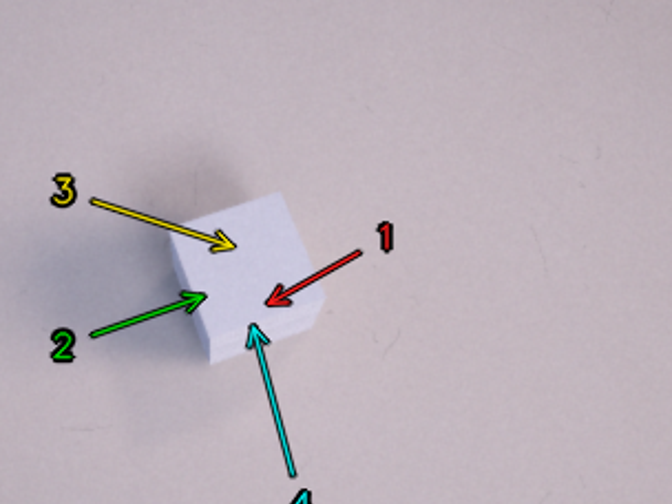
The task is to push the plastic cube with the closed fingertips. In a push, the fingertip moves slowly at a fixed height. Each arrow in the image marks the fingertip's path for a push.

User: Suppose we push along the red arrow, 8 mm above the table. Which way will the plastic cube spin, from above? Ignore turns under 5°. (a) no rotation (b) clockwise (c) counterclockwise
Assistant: b
